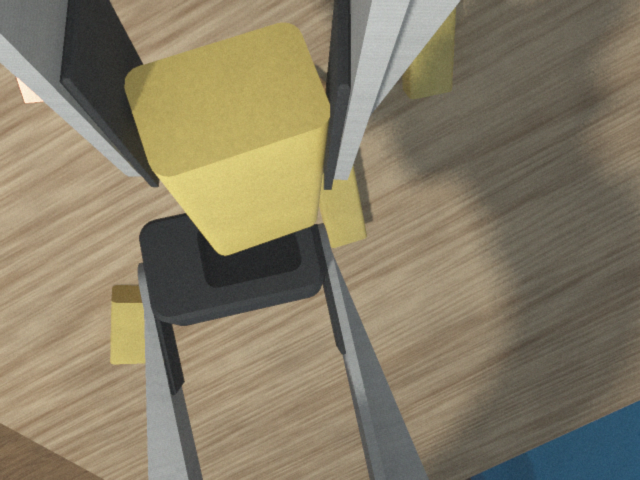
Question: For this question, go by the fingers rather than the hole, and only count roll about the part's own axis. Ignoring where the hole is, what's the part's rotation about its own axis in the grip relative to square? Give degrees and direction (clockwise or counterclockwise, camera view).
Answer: 20° counterclockwise
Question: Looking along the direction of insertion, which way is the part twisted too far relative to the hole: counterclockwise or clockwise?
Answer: counterclockwise
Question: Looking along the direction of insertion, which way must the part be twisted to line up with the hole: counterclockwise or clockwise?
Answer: clockwise
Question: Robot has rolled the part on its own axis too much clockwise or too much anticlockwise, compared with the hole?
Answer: anticlockwise
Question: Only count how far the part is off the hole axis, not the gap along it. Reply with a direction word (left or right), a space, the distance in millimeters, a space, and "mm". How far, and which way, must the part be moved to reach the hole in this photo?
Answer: left 4.0 mm
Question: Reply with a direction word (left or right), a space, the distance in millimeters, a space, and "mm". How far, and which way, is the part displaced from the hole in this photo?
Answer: right 4.0 mm
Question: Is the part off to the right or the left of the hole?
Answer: It's off to the right.
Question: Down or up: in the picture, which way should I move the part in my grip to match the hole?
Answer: down
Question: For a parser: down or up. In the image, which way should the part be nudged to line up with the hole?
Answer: down
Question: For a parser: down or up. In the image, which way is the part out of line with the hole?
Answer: up
